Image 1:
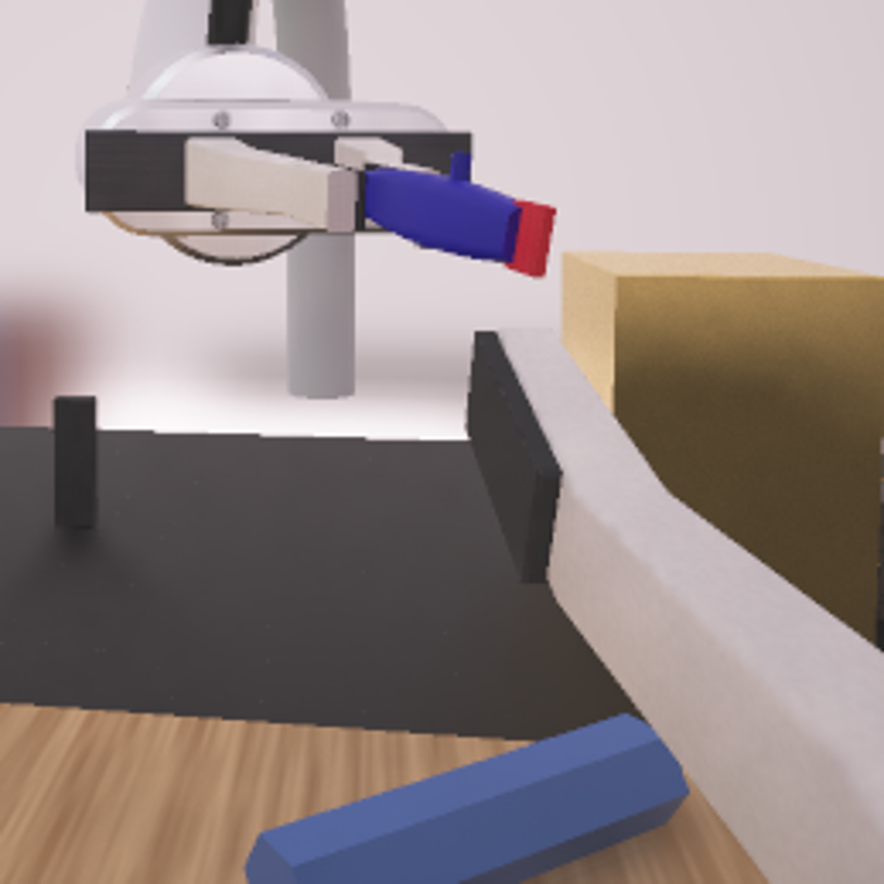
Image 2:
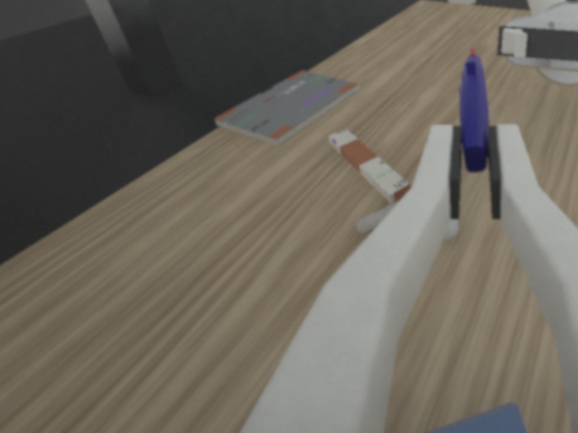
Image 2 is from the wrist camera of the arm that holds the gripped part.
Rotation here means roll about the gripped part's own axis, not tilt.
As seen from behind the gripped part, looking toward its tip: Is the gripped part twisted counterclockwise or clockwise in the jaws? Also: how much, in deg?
counterclockwise, 7°

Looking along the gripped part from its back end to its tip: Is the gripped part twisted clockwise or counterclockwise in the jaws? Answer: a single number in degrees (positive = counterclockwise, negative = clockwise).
+7
